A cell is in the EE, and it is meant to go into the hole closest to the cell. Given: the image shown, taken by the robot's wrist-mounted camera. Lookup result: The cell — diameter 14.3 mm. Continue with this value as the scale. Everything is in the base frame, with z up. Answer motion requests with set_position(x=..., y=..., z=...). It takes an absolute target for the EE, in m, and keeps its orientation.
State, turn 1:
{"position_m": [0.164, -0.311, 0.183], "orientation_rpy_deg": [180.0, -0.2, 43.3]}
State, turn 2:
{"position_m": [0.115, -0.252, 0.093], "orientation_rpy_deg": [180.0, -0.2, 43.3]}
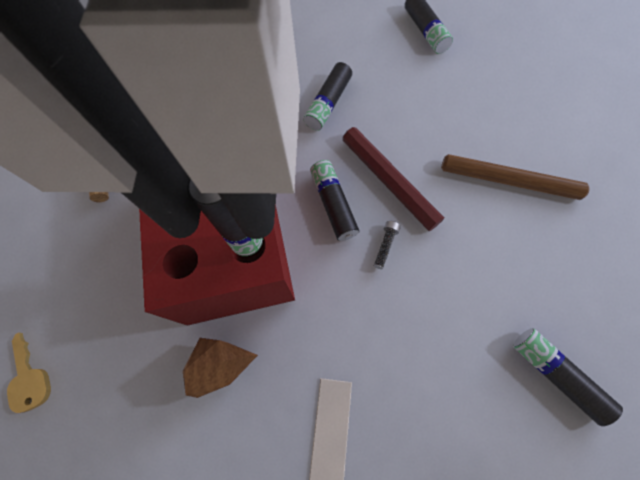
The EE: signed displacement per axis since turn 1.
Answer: [-0.049, 0.059, -0.090]
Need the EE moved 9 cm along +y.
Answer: set_position(x=0.115, y=-0.162, z=0.093)
